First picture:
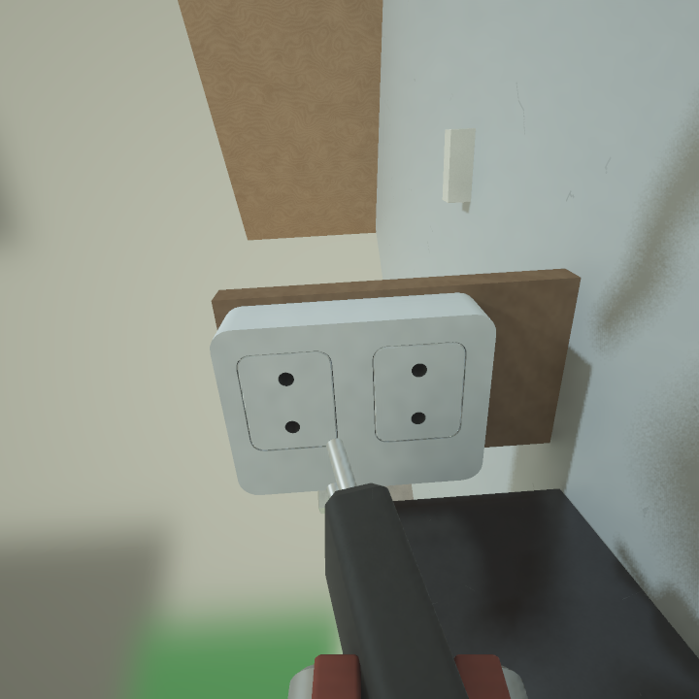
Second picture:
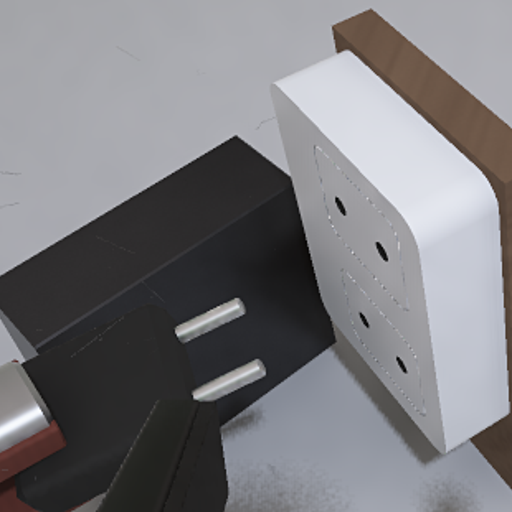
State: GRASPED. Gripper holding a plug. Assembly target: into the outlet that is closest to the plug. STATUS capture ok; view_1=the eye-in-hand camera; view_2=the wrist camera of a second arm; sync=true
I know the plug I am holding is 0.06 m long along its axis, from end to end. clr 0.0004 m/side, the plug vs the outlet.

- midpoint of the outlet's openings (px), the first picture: (289, 403)
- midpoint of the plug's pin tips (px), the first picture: (333, 465)
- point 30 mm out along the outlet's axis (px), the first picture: (280, 465)
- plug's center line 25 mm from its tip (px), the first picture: (360, 556)
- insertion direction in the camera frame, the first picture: [-0.05, -0.44, 0.90]
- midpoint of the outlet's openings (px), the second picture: (360, 228)
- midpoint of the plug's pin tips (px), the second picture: (252, 335)
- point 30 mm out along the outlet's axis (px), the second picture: (247, 287)
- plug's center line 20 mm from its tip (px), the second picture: (175, 372)
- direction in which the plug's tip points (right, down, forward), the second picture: [0.90, -0.43, 0.02]
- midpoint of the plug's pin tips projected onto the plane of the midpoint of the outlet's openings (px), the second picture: (370, 271)
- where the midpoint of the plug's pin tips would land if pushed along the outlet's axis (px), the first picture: (332, 398)

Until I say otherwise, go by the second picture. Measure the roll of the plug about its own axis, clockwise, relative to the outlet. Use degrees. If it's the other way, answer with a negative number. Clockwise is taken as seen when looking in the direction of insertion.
3

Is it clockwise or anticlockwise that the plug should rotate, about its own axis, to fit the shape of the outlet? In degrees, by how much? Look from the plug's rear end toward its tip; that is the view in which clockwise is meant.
anticlockwise, 3°

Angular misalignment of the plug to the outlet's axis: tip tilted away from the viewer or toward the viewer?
toward

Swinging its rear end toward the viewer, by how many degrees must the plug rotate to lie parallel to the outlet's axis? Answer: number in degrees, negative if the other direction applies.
19

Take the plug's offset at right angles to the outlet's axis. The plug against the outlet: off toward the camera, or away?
away

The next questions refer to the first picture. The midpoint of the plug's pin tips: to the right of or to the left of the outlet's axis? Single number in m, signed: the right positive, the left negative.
0.014

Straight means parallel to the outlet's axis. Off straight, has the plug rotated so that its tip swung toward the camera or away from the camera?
Toward the camera

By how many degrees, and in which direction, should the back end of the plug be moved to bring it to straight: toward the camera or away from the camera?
12°, toward the camera
